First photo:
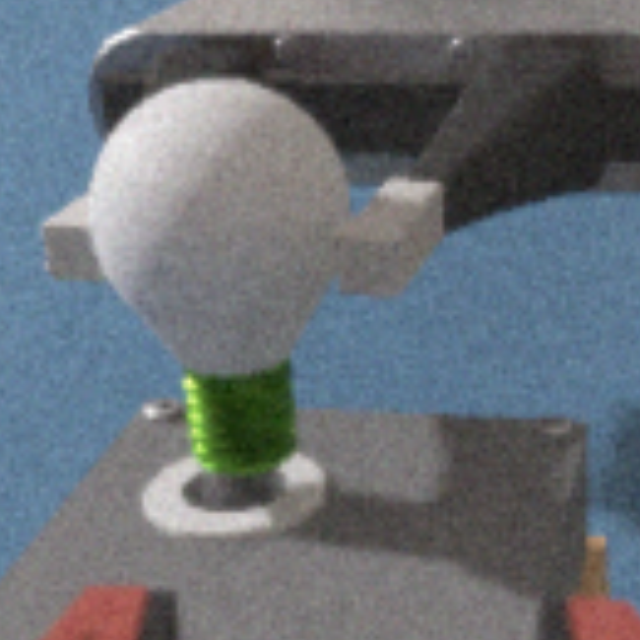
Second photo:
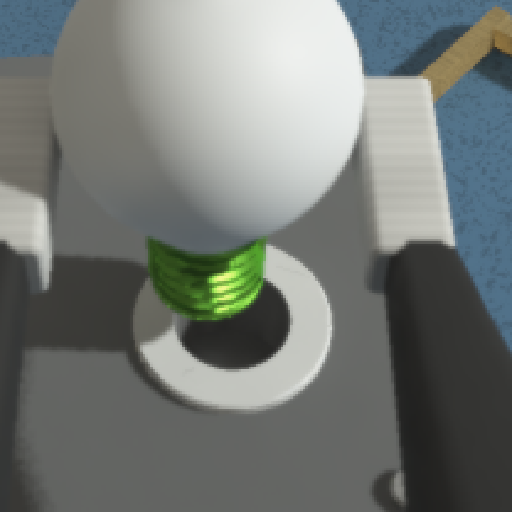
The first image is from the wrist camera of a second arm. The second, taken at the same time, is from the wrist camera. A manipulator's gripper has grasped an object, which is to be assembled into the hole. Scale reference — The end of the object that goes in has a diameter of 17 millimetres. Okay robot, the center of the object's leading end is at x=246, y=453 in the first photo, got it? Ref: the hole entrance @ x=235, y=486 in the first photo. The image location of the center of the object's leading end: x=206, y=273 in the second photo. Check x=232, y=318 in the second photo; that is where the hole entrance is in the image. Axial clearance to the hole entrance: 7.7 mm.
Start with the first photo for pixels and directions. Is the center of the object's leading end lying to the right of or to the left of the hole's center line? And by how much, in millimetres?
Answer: 2.4 mm right

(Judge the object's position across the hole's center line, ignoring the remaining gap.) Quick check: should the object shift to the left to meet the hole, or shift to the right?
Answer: It should shift to the left.

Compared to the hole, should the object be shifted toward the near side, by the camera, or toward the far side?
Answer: Toward the far side, 4.0 mm.

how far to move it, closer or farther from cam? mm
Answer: farther, 4.0 mm

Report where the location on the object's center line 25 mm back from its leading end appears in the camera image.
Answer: x=230, y=303

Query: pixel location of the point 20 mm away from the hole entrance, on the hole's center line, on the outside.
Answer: x=222, y=372

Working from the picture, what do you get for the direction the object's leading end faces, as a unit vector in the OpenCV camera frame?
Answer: [0.06, 0.90, 0.44]

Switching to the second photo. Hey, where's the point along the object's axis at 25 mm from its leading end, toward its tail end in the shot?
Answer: x=206, y=164

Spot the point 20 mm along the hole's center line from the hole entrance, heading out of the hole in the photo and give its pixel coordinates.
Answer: x=234, y=238

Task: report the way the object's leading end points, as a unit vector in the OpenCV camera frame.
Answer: [0.00, 0.66, 0.76]

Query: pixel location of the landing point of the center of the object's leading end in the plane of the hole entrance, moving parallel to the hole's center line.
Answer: x=206, y=302

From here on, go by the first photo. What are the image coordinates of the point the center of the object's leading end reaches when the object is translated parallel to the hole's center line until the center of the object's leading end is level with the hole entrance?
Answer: x=251, y=496
